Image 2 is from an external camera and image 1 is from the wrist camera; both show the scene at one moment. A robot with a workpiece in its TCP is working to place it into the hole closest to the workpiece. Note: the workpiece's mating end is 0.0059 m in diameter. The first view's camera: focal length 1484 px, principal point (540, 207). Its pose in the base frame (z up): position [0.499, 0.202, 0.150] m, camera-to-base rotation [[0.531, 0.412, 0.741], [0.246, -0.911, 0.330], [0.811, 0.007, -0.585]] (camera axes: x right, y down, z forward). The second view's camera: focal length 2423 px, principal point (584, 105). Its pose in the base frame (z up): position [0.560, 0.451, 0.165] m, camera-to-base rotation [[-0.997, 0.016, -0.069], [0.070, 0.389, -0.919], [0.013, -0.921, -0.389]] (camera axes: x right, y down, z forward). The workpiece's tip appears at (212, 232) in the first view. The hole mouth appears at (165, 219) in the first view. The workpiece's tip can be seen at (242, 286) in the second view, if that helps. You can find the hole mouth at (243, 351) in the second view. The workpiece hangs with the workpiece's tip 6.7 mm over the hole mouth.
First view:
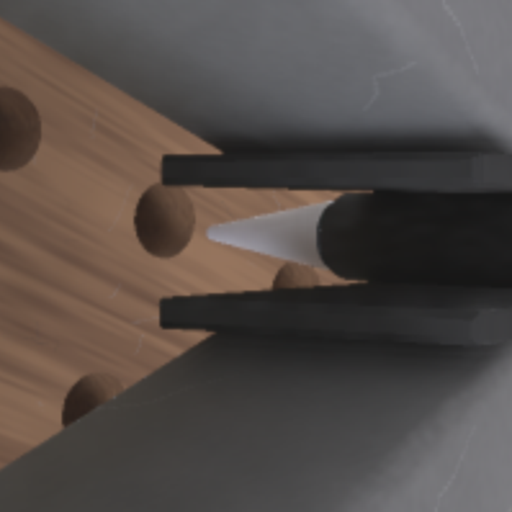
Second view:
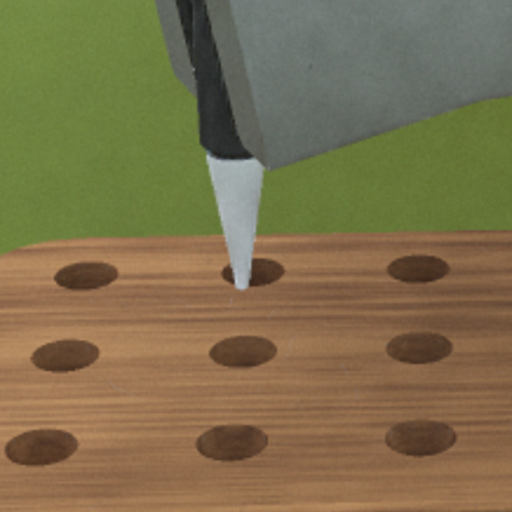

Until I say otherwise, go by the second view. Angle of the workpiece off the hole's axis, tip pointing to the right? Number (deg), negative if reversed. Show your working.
Tip at (242, 286)
10 mm back along its center line: (238, 195)
If it were straight, that would be at (238, 195)
The difference has a component of 0.0 px to the right
At about 10.32 px/mm, that's 0.0 / 10.32 = 0.0 mm
Its tail end leans asin(0.0 / 10) = 0° that way
=> 0
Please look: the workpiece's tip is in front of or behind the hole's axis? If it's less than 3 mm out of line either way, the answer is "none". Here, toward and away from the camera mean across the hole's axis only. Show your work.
The second view: tip at (242, 286), hole at (243, 351)
The first view: tip at (212, 232), hole at (165, 219)
Let g be the gap along the axis, d the offset away from the second view's camera, and s the offset to the right in the second view
s ≈ 0.2 mm
In the second view it looks 6.4 mm out along the axis: 0.88 g + 0.48 d = 6.4
In the first view it looks 1.0 mm across the axis (down is positive): 0.95 d - 0.32 s = 1.0
Solving: g = 6.7 mm, d = 1.1 mm
=> none
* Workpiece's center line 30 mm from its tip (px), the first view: (493, 240)
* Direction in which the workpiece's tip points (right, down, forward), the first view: [-0.81, -0.01, 0.59]
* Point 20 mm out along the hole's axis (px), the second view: (234, 169)
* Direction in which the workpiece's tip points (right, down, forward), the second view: [-0.01, 0.92, 0.39]
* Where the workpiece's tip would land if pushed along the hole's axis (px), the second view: (245, 346)
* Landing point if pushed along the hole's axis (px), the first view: (159, 231)
